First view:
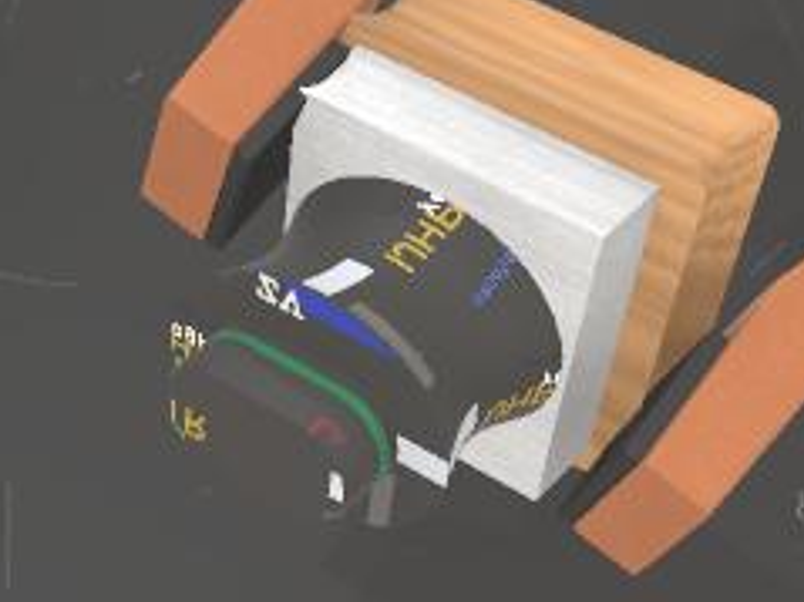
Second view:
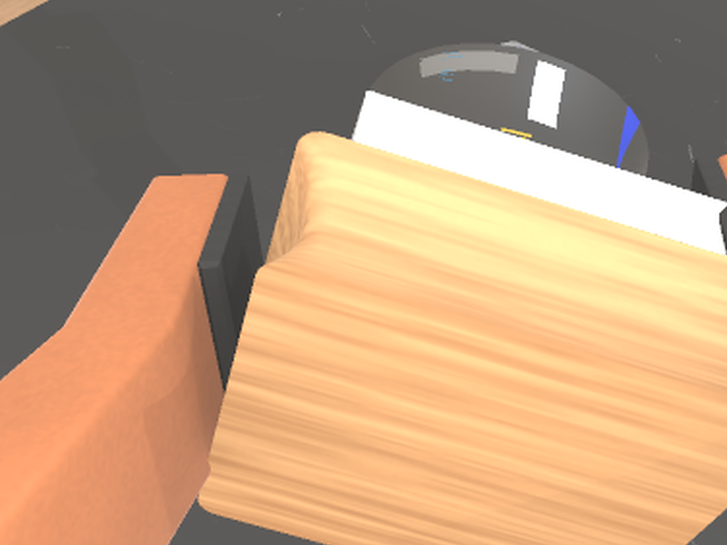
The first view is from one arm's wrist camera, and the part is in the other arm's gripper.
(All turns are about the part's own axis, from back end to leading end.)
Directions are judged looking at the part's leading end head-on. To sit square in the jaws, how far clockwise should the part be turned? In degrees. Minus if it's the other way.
20
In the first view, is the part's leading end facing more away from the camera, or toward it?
toward
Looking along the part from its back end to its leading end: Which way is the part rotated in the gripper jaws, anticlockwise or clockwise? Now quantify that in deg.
20 degrees clockwise
